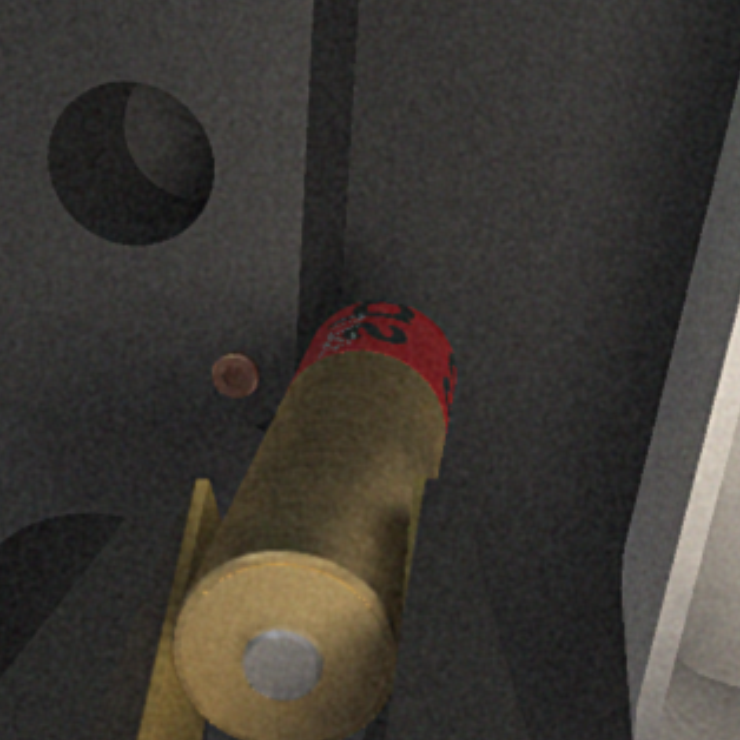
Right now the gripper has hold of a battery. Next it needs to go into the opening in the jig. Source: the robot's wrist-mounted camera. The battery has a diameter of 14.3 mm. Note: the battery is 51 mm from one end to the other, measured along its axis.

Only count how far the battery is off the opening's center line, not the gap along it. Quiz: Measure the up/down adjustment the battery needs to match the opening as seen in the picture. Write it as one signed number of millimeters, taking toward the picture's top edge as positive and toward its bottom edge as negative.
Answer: +20 mm

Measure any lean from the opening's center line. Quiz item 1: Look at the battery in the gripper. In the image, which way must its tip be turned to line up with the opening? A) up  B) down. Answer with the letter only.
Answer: B

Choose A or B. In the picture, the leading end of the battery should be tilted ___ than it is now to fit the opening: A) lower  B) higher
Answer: A

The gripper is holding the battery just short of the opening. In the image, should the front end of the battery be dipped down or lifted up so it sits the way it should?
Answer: down

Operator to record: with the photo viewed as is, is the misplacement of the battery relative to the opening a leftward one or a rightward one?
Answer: Rightward

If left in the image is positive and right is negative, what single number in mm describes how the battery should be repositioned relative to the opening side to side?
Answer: +23 mm
